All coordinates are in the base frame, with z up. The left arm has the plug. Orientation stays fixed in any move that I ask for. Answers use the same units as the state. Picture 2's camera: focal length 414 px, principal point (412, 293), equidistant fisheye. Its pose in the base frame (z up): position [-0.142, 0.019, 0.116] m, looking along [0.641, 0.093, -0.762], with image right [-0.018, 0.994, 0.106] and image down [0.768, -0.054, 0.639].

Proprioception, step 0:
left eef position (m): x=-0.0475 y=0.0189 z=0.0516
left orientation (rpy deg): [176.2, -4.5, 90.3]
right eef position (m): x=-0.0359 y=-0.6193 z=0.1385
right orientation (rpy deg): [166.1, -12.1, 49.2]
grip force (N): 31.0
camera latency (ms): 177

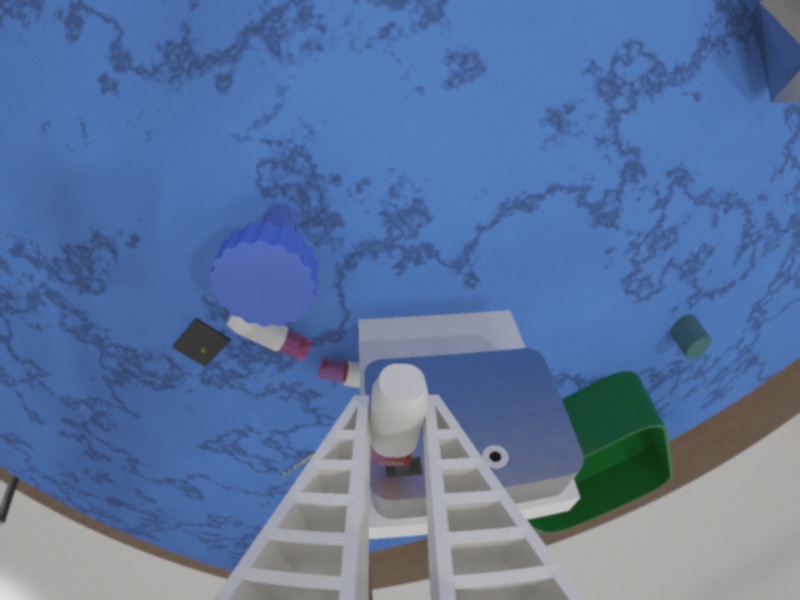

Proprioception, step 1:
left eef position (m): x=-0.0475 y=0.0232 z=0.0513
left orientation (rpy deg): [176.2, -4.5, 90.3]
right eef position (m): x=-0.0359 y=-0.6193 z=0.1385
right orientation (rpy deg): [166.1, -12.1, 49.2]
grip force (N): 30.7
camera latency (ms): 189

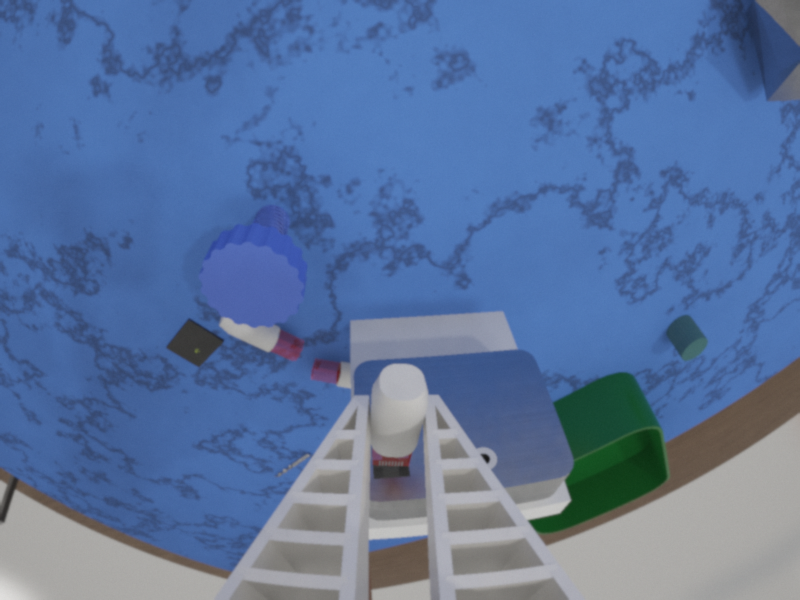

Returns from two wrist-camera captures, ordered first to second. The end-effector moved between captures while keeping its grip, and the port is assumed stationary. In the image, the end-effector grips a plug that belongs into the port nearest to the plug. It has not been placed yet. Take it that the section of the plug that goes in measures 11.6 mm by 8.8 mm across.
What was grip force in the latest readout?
30.7 N
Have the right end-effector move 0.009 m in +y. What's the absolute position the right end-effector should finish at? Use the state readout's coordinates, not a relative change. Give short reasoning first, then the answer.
Now at x=-0.0359 y=-0.6193 z=0.1385
Move by x=0.0000 y=0.0090 z=0.0000
x: -0.0359 + 0.0000 = -0.0359
y: -0.6193 + 0.0090 = -0.6103
z: 0.1385 + 0.0000 = 0.1385
So: x=-0.0359 y=-0.6103 z=0.1385
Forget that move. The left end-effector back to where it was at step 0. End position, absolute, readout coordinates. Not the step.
x=-0.0475 y=0.0189 z=0.0516
